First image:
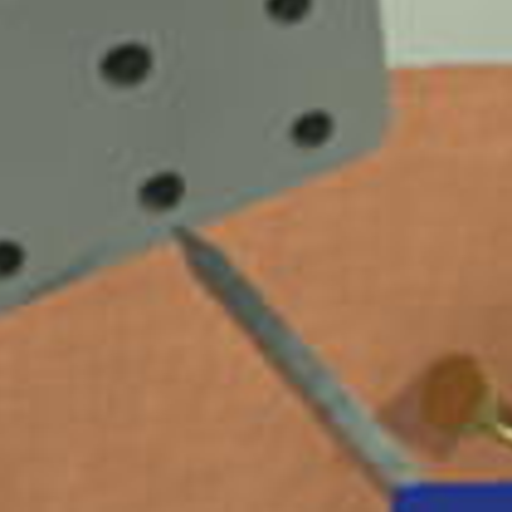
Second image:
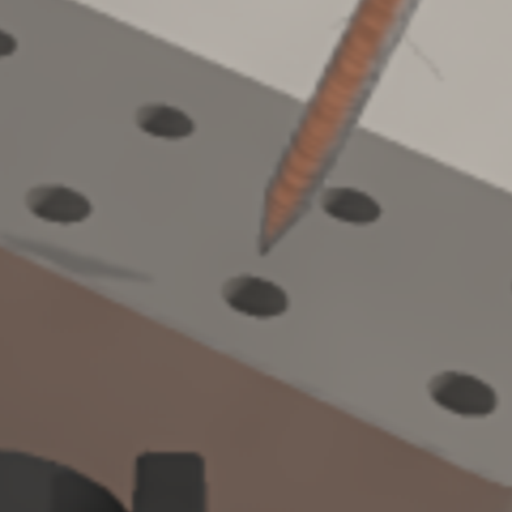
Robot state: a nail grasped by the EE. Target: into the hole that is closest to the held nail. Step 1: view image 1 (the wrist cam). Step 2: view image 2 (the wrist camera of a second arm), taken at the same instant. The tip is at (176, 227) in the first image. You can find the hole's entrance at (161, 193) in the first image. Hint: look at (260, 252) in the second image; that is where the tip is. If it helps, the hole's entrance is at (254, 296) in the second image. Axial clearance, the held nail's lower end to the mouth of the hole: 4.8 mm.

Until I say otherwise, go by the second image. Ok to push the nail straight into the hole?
Not yet. Tilt the nail's rear end 10.2° left and 3.3° away from the camera, pivoting on its tip. Shift the nail 1.0 mm away from the camera. Then push it straight in.
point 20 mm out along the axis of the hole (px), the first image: (223, 316)
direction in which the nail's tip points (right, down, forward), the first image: [-0.60, -0.41, 0.68]
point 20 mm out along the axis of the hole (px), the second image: (310, 85)
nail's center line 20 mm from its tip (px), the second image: (360, 57)
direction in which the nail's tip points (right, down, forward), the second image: [-0.36, 0.71, 0.61]
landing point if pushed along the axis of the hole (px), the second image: (247, 301)
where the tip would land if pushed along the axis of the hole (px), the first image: (162, 200)
